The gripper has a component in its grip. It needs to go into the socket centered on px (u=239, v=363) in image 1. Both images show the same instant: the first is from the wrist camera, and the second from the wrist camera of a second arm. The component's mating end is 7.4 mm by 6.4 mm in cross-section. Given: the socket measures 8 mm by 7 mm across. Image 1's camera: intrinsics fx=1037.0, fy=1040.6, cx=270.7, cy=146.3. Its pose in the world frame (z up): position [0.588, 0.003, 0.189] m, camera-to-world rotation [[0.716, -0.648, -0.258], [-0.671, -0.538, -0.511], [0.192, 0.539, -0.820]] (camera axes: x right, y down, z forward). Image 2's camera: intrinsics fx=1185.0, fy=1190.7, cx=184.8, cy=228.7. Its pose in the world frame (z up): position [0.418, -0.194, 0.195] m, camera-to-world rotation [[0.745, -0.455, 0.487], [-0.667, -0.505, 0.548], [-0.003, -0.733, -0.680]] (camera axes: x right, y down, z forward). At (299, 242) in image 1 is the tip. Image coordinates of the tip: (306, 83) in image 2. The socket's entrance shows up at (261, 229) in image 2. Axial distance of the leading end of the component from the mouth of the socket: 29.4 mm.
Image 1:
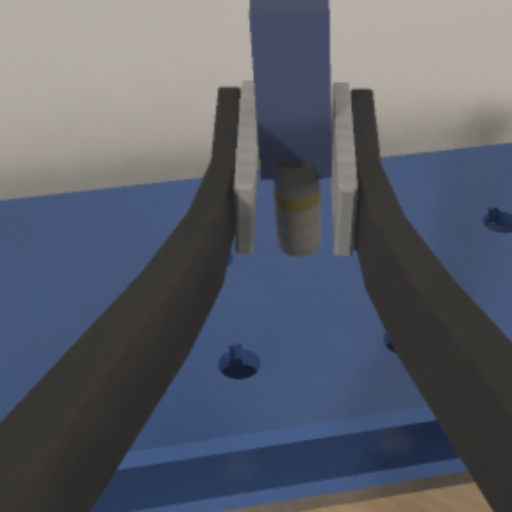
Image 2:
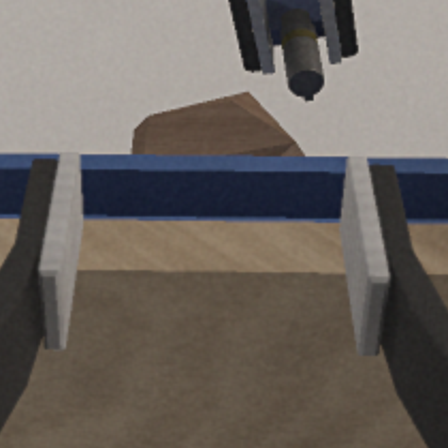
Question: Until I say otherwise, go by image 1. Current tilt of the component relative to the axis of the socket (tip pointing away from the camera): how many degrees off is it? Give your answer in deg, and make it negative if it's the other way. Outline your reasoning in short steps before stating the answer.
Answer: If it were straight, the component would be seen about 51° from end-on
It's seen about 46° from end-on
Its back end leans 51 - 46 = 5° closer to the camera, so its tip points farther from the camera
Final answer: 5
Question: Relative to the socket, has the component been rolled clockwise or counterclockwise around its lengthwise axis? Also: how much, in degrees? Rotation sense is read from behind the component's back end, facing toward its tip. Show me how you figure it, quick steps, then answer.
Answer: Across its tip, its midline runs from (277, 242) to (321, 241)
Matched to the socket, that would run from (277, 245) to (320, 238)
So it's rolled about 12° clockwise
Final answer: clockwise, 12 degrees
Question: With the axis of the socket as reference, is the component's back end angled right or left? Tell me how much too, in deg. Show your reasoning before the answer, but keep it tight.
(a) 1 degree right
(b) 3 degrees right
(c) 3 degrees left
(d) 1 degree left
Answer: Tip at (299, 242)
30 mm back along its center line: (292, 70)
If it were straight, that would be at (302, 58)
The difference has a component of 10.9 px left
At about 7.84 px/mm, that's 10.9 / 7.84 = 1.4 mm
Its back end leans asin(1.4 / 30) = 3° that way, so its tip points right
Final answer: c
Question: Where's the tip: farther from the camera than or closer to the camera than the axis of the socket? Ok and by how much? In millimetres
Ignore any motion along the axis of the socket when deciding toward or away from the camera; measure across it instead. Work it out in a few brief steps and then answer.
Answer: Image 1: tip at (299, 242), socket at (239, 363)
Image 2: tip at (306, 83), socket at (261, 229)
Let g be the gap along the axis, d the offset away from image 1's camera, and s the offset to the right in image 1
s ≈ 9.3 mm
In image 1 it looks 16.9 mm out along the axis: 0.71 g + 0.71 d - 0.03 s = 16.9
In image 2 it looks 24.5 mm out along the axis: 0.68 g - 0.73 d + 0.09 s = 24.5
Solving: g = 29.3 mm, d = -5.1 mm
Final answer: closer, 5.1 mm
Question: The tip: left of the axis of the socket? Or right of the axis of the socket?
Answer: right
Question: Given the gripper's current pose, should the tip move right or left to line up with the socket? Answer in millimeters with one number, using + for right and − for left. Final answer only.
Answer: -9.3
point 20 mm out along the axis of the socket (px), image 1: (236, 269)
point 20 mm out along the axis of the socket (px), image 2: (258, 148)
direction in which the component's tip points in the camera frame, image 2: [0.04, 0.74, -0.67]
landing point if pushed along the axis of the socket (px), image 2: (316, 197)
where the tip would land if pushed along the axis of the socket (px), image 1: (296, 386)
